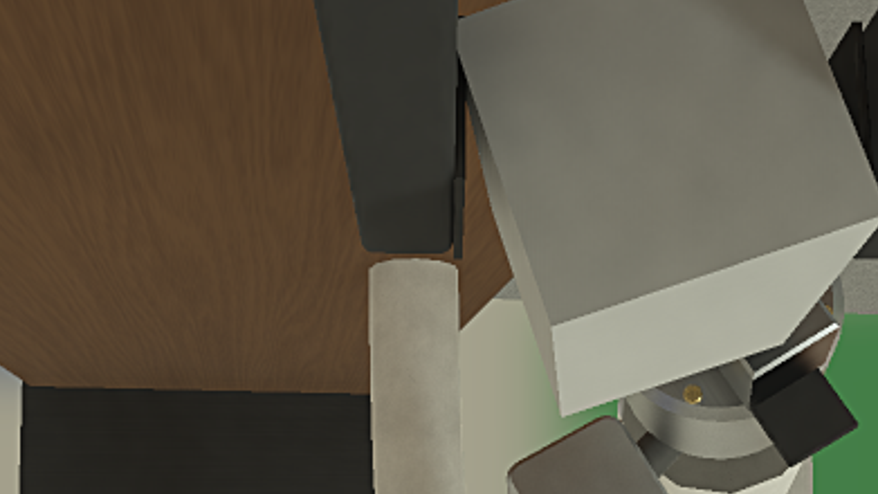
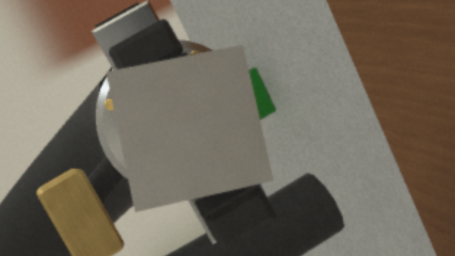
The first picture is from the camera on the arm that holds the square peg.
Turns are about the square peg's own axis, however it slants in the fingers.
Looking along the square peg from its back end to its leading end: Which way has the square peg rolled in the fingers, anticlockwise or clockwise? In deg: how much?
18.0 degrees anticlockwise

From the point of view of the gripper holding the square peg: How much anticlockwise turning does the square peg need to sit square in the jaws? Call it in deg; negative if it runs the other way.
-18.0

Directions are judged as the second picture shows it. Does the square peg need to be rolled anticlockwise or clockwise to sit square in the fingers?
anticlockwise

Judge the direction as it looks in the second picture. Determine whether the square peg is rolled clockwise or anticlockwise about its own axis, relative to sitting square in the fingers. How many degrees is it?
18.0 degrees clockwise
